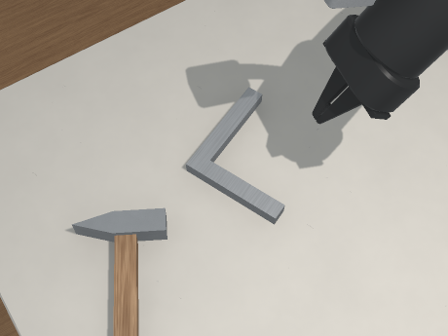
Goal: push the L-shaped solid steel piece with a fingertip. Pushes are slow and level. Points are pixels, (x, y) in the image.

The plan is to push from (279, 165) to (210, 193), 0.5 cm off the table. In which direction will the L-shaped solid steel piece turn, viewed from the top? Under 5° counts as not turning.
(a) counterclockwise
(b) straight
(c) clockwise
c
